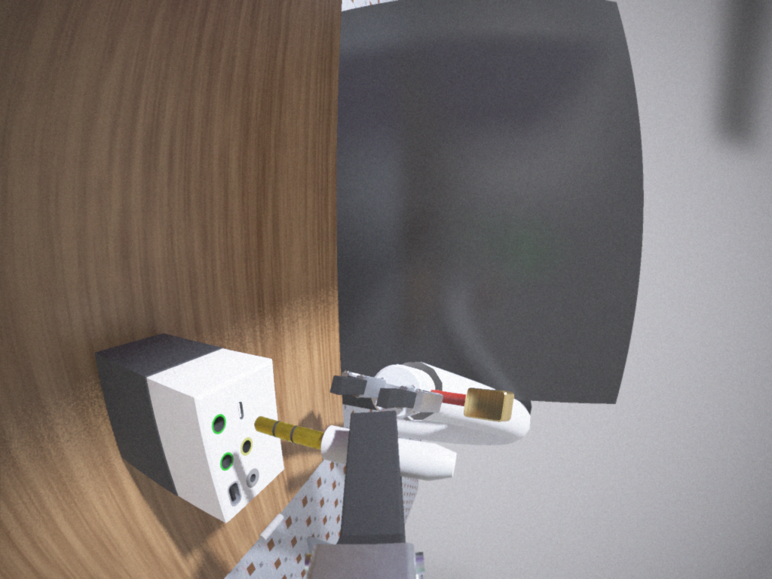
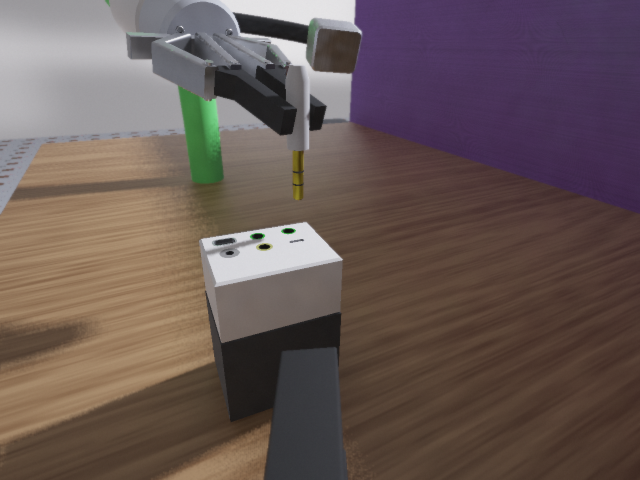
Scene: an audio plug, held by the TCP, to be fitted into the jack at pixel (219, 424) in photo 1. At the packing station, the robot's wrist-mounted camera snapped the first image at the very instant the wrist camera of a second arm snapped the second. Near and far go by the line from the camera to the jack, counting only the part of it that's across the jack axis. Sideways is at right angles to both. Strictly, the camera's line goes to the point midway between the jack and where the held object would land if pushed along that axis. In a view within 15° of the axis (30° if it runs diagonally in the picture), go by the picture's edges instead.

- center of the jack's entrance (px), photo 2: (288, 231)
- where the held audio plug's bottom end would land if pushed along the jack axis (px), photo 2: (298, 230)
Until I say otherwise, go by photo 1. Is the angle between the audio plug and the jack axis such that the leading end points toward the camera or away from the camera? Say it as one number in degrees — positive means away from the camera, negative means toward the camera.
-1
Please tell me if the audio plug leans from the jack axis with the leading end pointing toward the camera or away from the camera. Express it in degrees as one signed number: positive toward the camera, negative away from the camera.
1
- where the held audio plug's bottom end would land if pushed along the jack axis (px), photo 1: (219, 410)
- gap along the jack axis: 20 mm
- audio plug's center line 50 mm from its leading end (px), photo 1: (385, 454)
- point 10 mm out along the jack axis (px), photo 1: (236, 430)
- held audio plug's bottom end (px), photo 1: (257, 423)
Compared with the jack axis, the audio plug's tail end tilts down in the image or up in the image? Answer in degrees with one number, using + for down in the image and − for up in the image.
0
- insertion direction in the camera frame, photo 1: [-0.95, -0.06, 0.30]
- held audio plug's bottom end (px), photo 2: (298, 198)
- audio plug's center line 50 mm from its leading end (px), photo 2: (297, 110)
